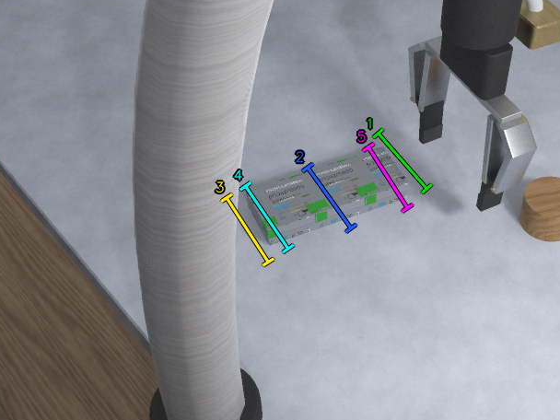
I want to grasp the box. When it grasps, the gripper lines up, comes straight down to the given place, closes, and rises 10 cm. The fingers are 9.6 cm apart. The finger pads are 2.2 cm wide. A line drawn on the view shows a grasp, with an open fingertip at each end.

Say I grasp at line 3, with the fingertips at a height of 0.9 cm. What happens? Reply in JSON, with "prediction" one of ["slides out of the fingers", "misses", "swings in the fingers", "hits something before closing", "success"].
{"prediction": "misses"}
